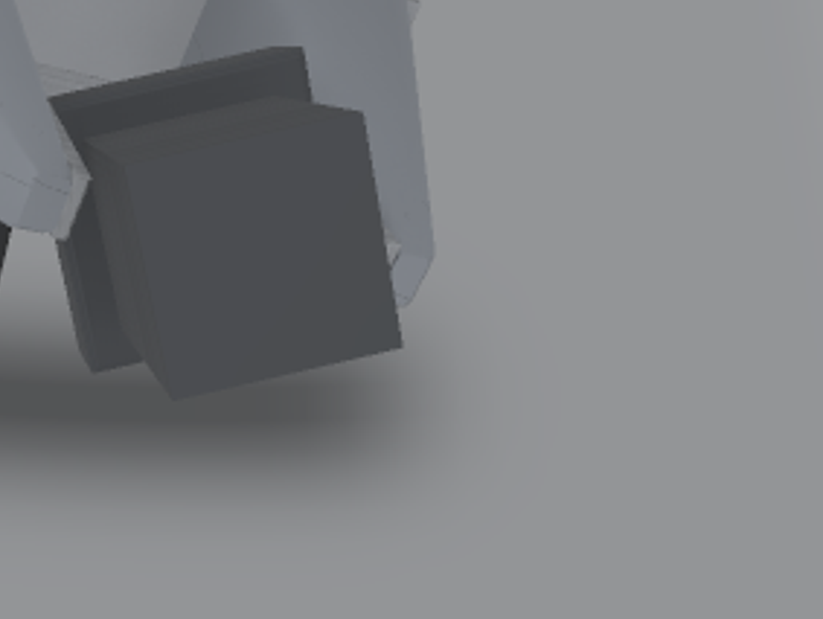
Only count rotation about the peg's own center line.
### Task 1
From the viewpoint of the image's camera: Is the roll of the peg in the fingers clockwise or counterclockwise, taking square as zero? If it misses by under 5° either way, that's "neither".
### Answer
counterclockwise
